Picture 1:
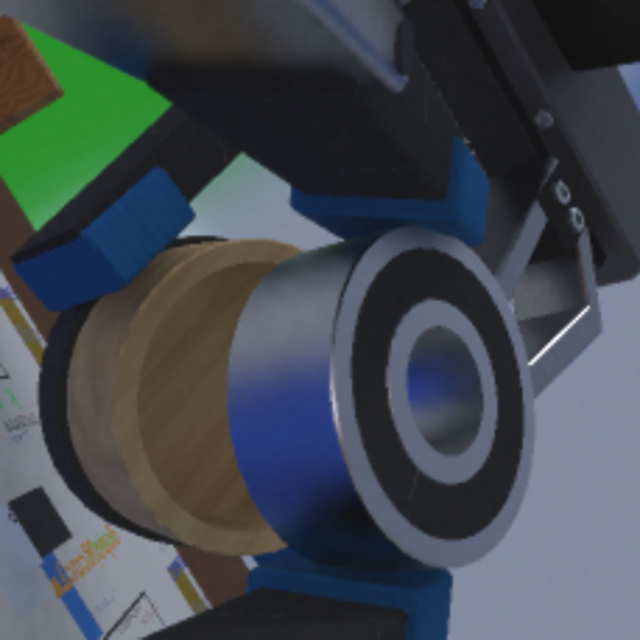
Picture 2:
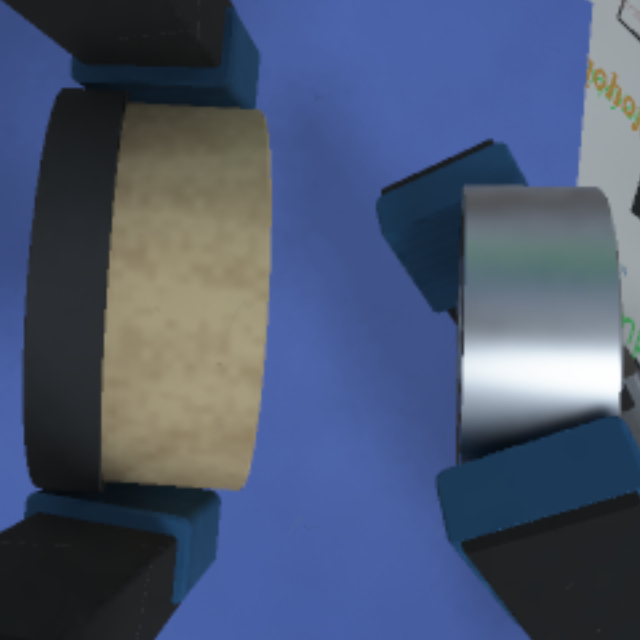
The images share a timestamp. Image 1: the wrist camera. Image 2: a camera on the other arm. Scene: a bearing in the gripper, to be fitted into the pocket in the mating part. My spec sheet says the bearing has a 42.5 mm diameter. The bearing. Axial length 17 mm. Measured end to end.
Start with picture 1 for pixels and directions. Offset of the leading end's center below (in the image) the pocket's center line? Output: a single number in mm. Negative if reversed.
-0.1
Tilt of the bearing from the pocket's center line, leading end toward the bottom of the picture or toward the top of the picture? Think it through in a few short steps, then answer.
Leading end at (345, 405)
10 mm back along its center line: (404, 396)
If it were straight, that would be at (392, 410)
The difference has a component of 15.4 px toward the top of the picture
At about 7.92 px/mm, that's 15.4 / 7.92 = 1.9 mm
Its back end leans asin(1.9 / 10) = 11° that way, so its leading end points toward the bottom of the picture
Final answer: Down
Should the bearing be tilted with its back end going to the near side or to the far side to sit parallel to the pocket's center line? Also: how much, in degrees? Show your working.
If it were straight, the bearing would be seen about 37° from end-on
It's seen about 49° from end-on
Its back end leans 49 - 37 = 12° to the far side, so its leading end points to the near side
Final answer: Near side, 12°
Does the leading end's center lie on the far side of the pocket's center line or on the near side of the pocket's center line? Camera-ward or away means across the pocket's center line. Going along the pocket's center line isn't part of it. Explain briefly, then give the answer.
Picture 1: leading end at (345, 405), pocket at (262, 396)
Picture 2: leading end at (459, 340), pocket at (248, 297)
Let g be the gap along the axis, d the offset away from picture 1's camera, and s the offset downward in picture 1
s ≈ -0.1 mm
In picture 1 it looks 11.2 mm out along the axis: 0.53 g + 0.85 d = 11.2
In picture 2 it looks 29.1 mm out along the axis: 1.0 g + 0.06 d - 0.07 s = 29.1
Solving: g = 29.4 mm, d = -5.2 mm
Final answer: Near side
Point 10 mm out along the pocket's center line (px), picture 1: (296, 400)
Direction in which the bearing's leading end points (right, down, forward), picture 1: [-0.77, 0.18, 0.61]
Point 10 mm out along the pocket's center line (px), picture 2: (322, 301)
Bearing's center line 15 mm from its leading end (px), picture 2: (579, 347)
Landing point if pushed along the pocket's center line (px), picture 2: (244, 325)
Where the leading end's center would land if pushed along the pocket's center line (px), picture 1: (233, 392)
